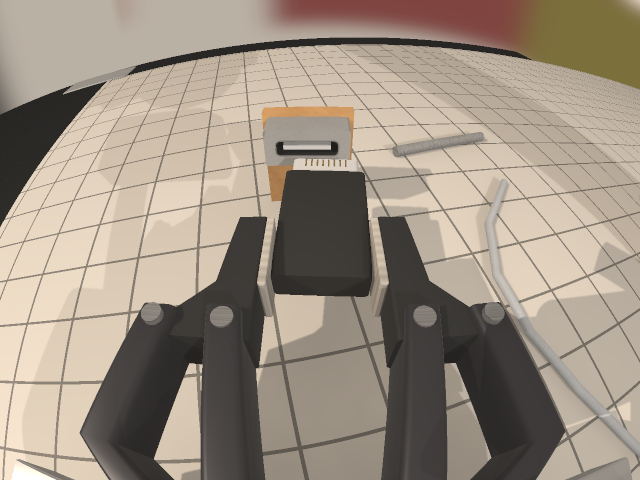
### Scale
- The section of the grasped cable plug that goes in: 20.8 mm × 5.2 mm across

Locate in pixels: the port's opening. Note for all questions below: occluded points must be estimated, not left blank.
(307, 148)
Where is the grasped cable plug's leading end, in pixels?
(326, 165)
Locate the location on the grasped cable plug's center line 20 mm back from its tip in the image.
(324, 208)
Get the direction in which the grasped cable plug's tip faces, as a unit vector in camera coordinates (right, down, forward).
[0.04, -0.77, 0.64]
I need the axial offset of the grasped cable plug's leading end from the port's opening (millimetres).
9
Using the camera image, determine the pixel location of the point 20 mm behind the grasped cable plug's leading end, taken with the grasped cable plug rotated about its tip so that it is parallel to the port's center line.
(326, 204)
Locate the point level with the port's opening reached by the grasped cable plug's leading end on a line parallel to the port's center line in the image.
(325, 151)
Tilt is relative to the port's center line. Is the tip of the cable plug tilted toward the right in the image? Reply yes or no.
yes
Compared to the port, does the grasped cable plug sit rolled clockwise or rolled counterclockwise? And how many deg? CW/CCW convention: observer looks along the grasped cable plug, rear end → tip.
0 deg
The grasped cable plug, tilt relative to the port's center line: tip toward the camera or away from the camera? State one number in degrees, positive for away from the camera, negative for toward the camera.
-4
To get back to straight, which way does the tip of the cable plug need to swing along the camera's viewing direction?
Away from the camera
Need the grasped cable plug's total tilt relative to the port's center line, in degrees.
4
